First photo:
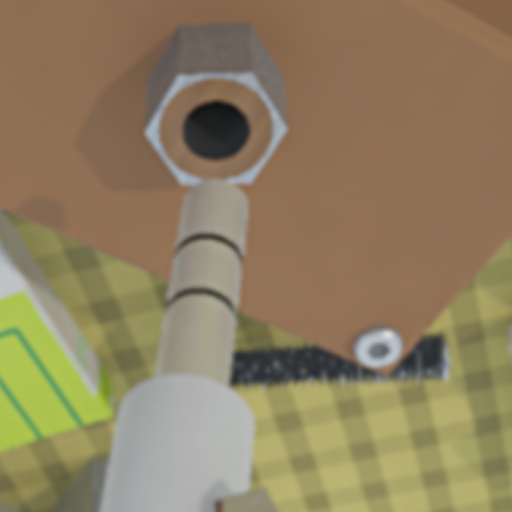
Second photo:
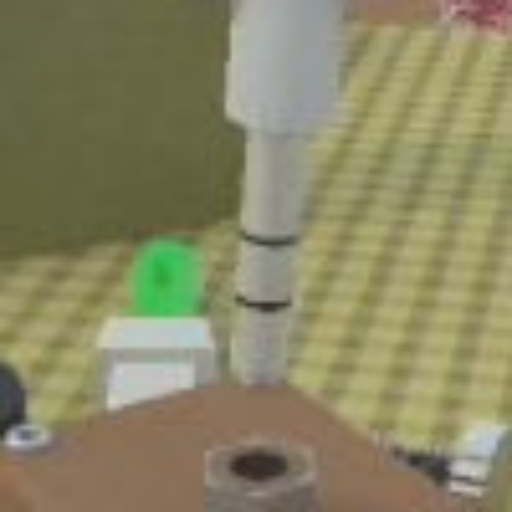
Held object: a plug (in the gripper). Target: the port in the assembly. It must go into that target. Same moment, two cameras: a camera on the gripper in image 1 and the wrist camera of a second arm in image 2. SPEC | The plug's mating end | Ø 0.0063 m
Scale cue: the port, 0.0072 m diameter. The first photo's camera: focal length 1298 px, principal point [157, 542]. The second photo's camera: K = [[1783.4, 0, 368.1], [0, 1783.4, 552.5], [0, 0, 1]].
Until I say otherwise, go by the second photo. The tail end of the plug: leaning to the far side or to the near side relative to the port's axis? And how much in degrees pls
1° to the near side
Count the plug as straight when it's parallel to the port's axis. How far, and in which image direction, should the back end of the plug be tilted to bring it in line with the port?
5° to the left
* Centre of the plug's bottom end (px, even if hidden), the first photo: [216, 200]
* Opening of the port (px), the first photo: [215, 130]
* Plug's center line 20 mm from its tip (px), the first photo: [197, 341]
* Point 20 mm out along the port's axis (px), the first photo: [216, 250]
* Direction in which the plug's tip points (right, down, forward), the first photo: [0.11, -0.78, 0.61]
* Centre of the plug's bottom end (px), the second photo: [256, 372]
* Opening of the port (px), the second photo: [258, 466]
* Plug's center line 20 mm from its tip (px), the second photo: [271, 205]
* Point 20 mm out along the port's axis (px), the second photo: [255, 308]
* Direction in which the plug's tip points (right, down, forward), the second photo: [-0.11, 0.85, 0.52]
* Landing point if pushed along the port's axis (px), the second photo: [258, 466]
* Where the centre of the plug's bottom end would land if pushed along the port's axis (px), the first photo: [216, 130]
